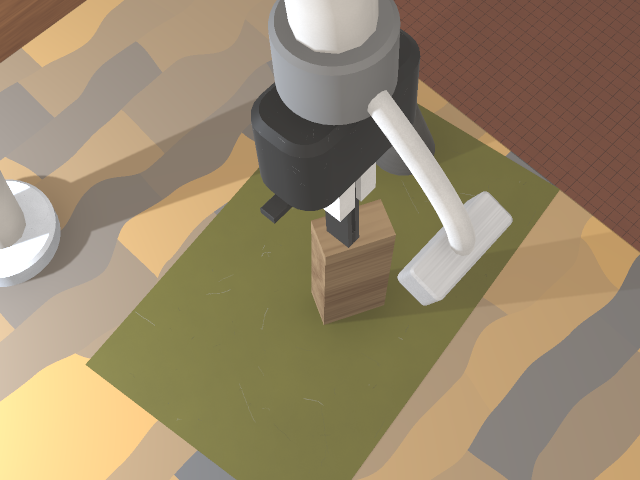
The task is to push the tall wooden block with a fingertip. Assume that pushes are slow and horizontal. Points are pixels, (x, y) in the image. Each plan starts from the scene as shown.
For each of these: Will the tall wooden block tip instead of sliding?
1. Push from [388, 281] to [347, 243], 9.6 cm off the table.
Yes
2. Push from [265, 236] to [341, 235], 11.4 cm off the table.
Yes
